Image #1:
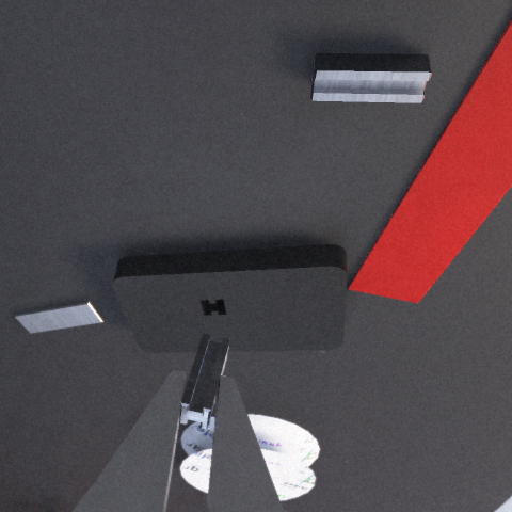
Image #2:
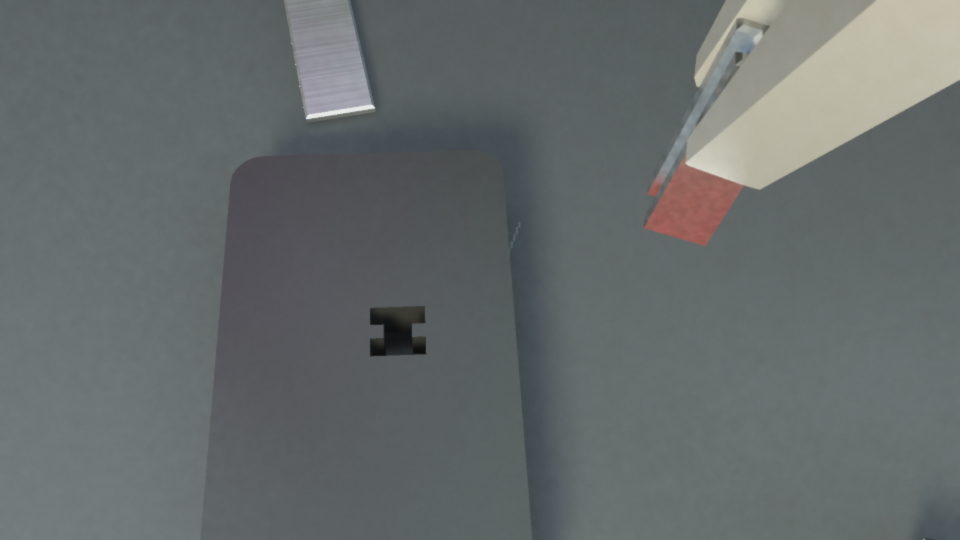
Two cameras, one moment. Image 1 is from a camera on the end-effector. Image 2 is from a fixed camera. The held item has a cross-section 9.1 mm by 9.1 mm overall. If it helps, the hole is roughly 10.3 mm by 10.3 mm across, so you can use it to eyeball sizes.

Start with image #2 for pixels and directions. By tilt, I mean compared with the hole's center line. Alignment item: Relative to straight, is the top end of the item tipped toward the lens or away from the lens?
The top end is tipped 6.0° away from the lens.
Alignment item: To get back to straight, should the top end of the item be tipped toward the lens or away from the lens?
The top end should be tipped 6.0° toward the lens.
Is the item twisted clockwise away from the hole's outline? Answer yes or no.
Yes
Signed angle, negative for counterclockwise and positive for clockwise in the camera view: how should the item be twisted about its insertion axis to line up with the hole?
-13.4°
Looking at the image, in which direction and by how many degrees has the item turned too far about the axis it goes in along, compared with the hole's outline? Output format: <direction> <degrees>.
clockwise 13.4
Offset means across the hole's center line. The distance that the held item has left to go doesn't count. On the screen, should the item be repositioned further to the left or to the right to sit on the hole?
It should be repositioned further to the left.
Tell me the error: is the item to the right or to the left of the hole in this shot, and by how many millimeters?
To the right, 43 millimeters
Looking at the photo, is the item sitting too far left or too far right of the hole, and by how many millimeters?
Too far right, 43 mm
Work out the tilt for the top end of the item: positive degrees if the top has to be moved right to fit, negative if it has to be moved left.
-11.8°
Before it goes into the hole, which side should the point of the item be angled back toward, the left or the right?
It should be angled back toward the right.
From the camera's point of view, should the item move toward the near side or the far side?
Toward the far side.
